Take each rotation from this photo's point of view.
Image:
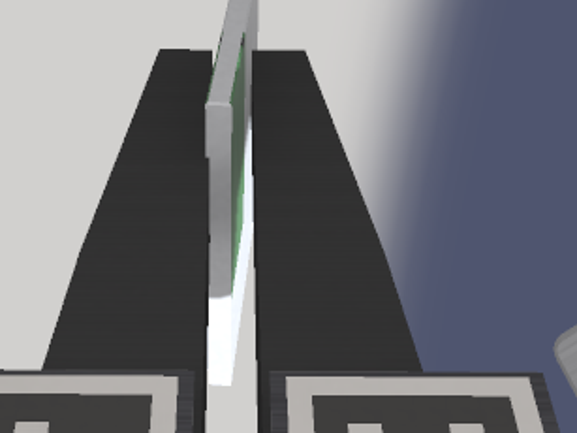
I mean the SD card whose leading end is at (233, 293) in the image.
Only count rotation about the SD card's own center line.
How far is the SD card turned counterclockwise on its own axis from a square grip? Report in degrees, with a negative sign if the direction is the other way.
-6
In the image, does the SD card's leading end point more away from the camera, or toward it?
away
